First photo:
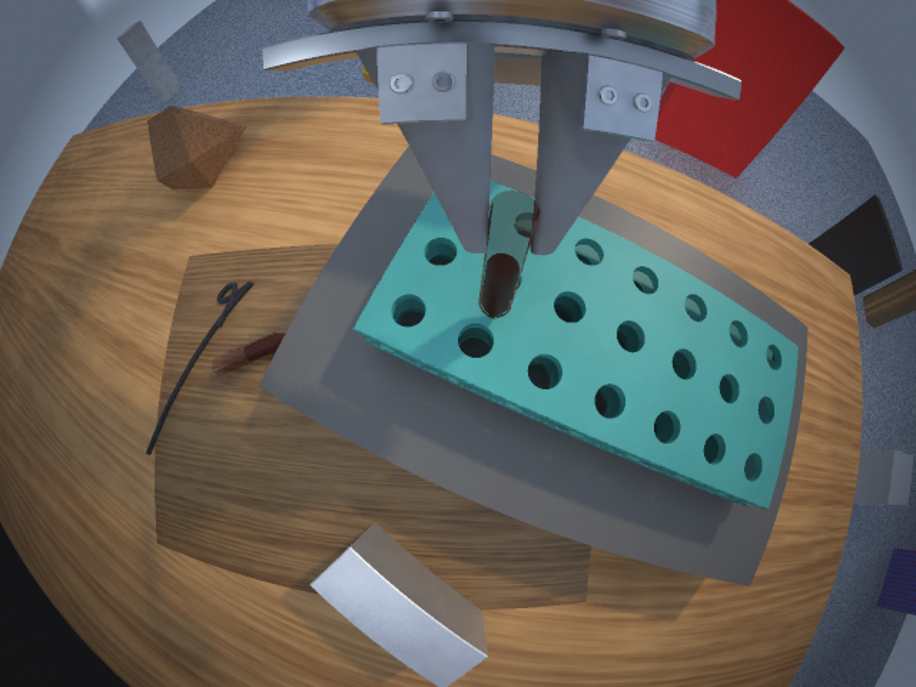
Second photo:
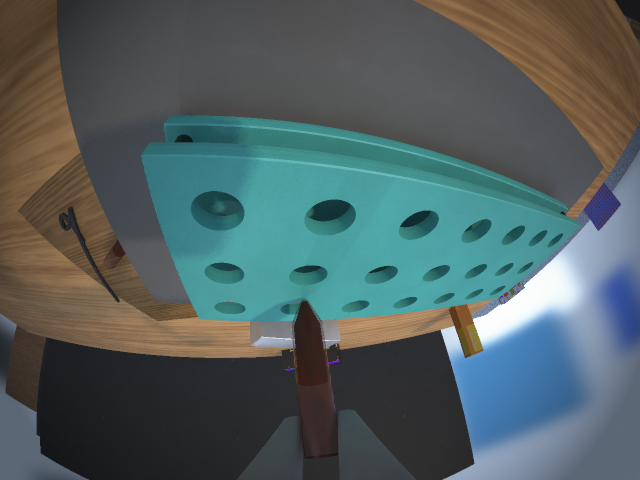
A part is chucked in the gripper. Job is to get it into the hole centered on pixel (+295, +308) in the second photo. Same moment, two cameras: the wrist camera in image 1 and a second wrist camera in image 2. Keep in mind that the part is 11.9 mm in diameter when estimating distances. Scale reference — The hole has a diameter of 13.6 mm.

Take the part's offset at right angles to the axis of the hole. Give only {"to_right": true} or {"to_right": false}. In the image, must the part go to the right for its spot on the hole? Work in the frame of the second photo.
{"to_right": false}

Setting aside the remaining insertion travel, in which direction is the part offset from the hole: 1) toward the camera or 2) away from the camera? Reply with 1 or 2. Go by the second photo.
1

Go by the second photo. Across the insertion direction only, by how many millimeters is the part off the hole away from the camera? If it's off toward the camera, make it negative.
-10.6 mm

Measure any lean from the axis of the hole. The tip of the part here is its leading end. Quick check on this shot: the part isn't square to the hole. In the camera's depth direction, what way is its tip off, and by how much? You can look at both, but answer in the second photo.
Away from the camera, 6.5°
